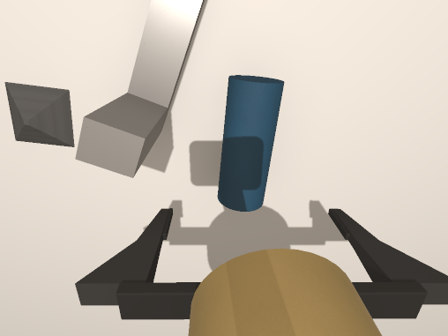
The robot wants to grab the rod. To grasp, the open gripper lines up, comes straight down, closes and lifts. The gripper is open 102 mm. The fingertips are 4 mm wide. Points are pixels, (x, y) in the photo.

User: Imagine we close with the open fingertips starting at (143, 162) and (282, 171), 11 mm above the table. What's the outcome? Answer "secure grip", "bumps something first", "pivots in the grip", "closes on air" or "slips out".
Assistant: secure grip
